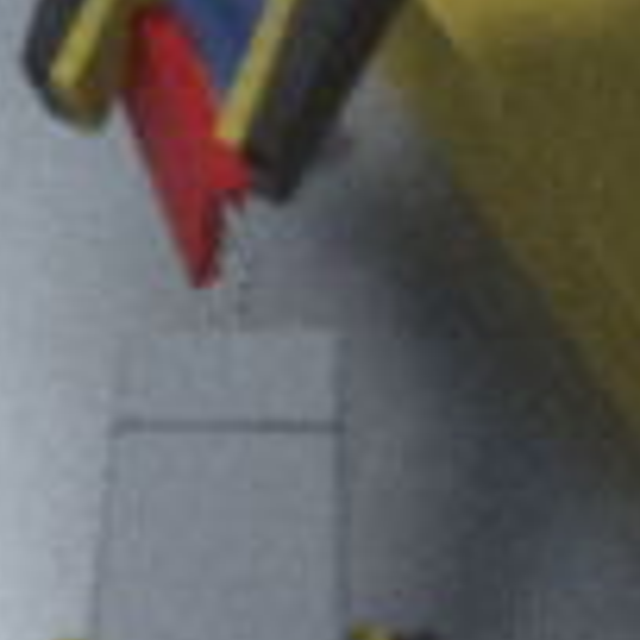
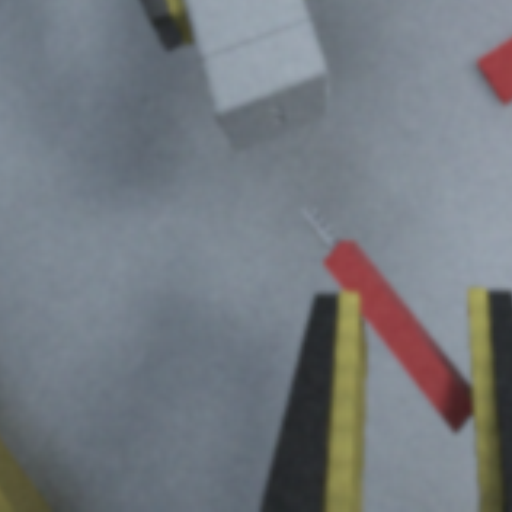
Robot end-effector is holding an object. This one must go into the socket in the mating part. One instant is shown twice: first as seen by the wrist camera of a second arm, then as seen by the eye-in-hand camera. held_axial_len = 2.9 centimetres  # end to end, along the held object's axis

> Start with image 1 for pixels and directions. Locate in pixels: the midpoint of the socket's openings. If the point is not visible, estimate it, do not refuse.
(239, 433)
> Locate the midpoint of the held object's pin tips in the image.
(245, 297)
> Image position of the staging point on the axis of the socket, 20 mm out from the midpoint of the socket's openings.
(250, 205)
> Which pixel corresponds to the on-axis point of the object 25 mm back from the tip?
(154, 77)
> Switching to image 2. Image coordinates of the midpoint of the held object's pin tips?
(307, 210)
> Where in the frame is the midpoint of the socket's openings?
(278, 115)
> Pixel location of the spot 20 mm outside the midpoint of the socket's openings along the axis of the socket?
(325, 273)
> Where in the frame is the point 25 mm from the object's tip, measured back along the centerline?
(442, 382)
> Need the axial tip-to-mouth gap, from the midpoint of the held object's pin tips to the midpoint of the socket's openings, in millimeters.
12 mm
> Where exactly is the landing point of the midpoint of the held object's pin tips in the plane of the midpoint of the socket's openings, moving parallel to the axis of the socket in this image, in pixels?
(279, 118)
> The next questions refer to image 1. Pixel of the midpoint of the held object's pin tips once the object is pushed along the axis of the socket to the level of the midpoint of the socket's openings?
(238, 445)
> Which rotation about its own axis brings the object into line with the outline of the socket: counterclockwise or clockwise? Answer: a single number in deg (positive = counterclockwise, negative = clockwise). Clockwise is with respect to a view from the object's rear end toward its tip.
-10
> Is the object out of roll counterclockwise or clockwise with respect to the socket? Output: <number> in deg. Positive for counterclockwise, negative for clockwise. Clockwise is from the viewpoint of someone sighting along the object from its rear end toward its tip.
+10
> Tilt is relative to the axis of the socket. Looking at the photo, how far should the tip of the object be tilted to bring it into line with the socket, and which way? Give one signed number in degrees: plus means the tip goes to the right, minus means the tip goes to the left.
-22°
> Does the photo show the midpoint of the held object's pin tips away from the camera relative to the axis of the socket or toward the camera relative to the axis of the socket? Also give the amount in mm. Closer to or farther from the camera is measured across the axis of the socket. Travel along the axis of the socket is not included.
away, 1 mm
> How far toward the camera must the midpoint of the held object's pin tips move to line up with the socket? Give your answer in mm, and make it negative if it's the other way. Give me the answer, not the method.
+1
